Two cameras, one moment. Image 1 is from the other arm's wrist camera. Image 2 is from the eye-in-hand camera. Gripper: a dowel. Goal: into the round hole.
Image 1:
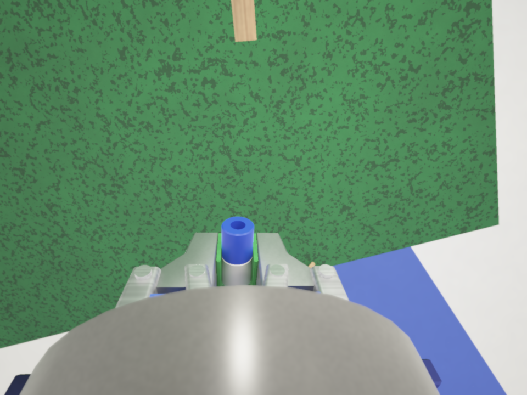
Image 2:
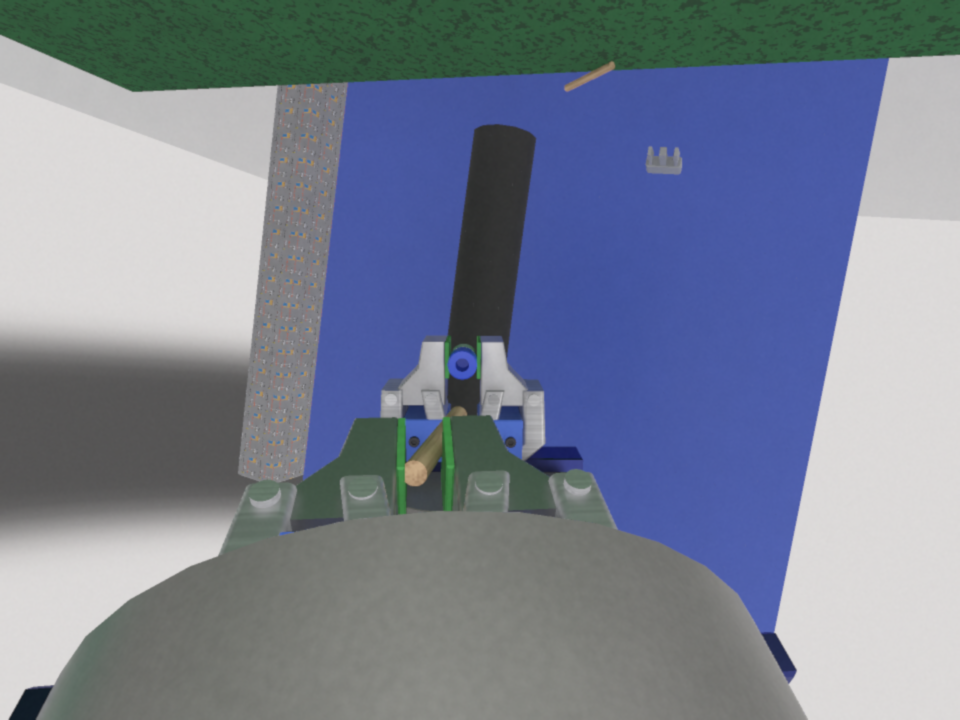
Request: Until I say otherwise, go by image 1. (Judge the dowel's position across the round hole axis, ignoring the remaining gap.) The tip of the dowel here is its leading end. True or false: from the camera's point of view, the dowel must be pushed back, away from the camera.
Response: True

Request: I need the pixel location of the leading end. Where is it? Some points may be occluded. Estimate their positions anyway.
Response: [245, 40]

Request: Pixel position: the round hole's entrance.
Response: [238, 225]

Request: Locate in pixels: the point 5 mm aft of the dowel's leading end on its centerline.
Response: [243, 13]

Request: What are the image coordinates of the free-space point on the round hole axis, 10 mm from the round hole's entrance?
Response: [238, 198]

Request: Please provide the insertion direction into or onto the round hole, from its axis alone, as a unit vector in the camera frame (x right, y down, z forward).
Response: [-0.07, 0.87, 0.49]

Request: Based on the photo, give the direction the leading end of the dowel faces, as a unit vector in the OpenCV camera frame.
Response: [0.07, 0.87, 0.49]

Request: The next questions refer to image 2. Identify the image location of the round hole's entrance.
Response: [462, 365]

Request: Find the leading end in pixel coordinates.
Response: [458, 415]

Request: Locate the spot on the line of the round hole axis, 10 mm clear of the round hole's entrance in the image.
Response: [461, 369]

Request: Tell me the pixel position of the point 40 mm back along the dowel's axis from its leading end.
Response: [423, 461]

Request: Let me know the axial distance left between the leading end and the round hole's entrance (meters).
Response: 0.053 m

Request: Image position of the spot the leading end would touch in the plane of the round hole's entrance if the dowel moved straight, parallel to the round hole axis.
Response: [463, 380]

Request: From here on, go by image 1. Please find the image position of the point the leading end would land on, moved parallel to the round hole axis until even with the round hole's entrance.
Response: [239, 235]
